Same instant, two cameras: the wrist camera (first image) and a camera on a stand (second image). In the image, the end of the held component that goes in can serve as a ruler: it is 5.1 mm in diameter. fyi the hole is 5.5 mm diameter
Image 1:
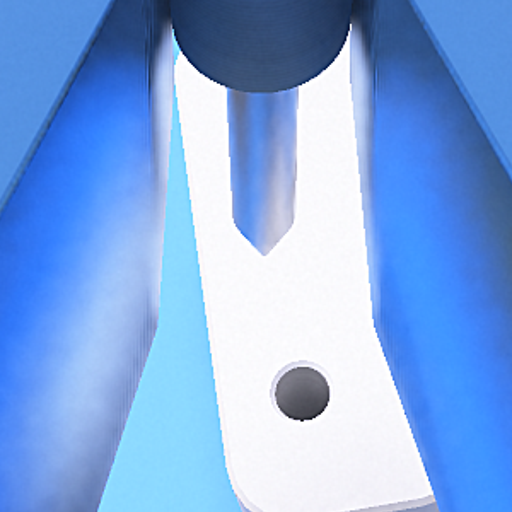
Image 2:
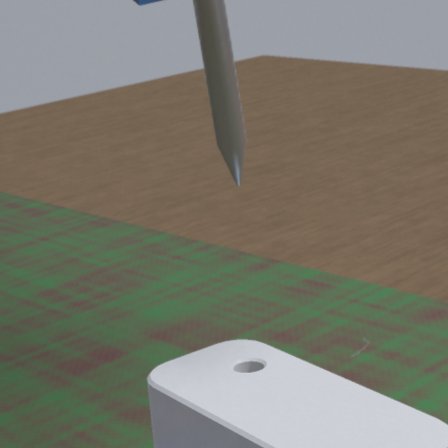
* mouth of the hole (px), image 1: [302, 392]
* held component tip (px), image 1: [264, 252]
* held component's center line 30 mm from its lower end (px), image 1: [261, 70]
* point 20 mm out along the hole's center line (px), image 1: [284, 317]
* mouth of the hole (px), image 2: [248, 365]
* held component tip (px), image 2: [238, 184]
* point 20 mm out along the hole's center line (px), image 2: [240, 258]
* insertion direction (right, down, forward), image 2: [0.06, 0.96, 0.28]
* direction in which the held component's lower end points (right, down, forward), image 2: [0.14, 0.93, 0.33]
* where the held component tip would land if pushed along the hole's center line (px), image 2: [252, 365]
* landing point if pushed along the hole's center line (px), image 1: [297, 386]

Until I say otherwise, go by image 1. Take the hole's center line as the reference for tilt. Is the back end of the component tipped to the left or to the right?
right

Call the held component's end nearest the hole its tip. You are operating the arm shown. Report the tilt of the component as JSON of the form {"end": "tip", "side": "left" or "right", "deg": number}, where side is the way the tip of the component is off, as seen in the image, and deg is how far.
{"end": "tip", "side": "left", "deg": 5}

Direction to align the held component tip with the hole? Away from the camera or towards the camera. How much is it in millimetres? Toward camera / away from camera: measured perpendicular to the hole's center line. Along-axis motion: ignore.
towards, 0.7 mm

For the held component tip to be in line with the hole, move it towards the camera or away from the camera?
towards

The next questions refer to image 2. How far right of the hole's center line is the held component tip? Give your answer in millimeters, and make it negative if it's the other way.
0.7

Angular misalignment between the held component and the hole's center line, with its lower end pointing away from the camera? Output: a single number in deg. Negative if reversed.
3

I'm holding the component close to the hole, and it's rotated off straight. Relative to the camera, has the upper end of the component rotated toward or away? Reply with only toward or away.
toward
